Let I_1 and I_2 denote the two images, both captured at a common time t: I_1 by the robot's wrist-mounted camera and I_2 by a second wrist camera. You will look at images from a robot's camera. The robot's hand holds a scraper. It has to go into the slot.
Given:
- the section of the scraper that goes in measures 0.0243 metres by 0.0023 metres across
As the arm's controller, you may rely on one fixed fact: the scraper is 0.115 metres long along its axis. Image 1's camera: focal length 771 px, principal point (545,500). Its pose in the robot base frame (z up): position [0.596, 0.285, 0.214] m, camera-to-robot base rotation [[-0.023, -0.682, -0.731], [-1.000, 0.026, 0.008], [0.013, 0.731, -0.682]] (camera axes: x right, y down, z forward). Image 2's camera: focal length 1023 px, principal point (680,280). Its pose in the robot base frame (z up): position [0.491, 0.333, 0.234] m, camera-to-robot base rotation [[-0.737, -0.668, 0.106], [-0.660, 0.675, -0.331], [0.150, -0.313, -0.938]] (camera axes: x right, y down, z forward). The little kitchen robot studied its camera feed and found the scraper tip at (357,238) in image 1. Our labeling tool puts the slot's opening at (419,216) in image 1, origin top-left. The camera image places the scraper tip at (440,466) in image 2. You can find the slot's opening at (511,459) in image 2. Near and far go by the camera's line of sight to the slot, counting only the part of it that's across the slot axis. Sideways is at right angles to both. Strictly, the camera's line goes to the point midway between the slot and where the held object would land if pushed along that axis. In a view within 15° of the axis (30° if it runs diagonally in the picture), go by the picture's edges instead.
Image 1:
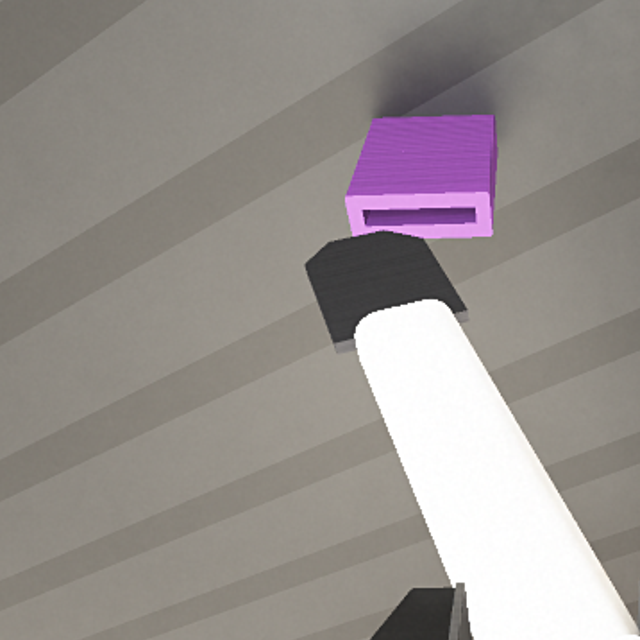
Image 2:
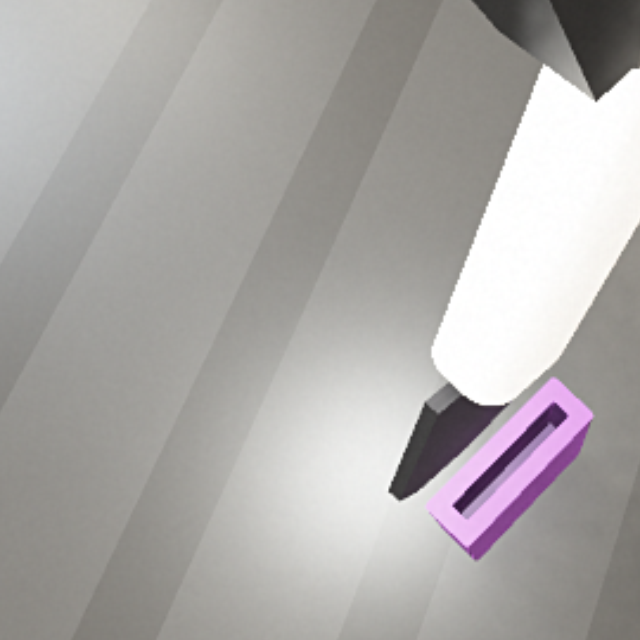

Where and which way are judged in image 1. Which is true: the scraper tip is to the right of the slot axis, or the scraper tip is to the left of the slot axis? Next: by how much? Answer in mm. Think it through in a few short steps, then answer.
Tip at (357,238), slot at (419,216)
Gap along the axis ≈ 19.3 mm
Pushed straight in, it lands at (370,195)
Its miss has a component of 53.5 px to the left
Scale that way ≈ 4.58 px/mm
Offset = 53.5 / 4.58 = 11.7 mm
=> 11.7 mm left
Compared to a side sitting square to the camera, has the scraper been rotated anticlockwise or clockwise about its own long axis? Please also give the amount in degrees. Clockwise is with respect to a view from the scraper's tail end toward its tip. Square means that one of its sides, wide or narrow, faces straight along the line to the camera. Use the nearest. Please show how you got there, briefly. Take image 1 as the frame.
Across its tip, its midline runs from (329,244) to (384,232)
Square to the camera, that would run from (331,250) to (382,226)
So it's rolled about 13° clockwise
=> 13° clockwise
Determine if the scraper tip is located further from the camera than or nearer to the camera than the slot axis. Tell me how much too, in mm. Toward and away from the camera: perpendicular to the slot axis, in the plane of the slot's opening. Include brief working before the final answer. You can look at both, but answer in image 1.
Tip at (357,238), slot at (419,216)
Gap along the axis ≈ 19.3 mm
Pushed straight in, it lands at (370,195)
Its miss has a component of 3.8 px nearer to the camera
Scale that way ≈ 4.08 px/mm
Offset = 3.8 / 4.08 = 0.9 mm
=> 0.9 mm nearer
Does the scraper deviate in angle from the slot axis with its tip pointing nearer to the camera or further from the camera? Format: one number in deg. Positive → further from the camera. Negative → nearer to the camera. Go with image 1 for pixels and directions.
9
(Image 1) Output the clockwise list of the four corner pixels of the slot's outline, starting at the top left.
(361,210), (475,206), (476,223), (365,226)
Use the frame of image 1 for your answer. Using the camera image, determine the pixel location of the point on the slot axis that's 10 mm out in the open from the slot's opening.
(415,238)
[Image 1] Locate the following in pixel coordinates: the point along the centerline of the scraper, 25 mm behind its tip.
(386,298)
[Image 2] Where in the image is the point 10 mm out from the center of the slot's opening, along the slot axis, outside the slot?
(511,450)
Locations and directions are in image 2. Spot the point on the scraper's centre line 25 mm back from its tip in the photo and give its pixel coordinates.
(476,395)
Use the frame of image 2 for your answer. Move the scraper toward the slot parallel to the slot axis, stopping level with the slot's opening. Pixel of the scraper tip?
(448,481)
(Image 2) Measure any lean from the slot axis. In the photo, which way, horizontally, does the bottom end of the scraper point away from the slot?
Left
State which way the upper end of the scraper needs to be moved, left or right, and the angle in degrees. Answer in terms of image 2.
Left, 14 degrees
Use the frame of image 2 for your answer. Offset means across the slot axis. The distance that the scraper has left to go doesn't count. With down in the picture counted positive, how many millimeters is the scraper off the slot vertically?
4.2 mm
